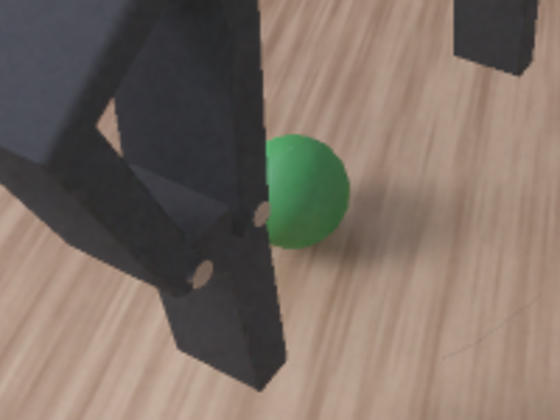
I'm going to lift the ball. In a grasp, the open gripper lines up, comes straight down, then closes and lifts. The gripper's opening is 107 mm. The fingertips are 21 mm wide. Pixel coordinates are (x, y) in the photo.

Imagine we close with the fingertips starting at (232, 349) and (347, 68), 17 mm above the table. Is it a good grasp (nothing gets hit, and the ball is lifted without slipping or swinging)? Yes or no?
Yes
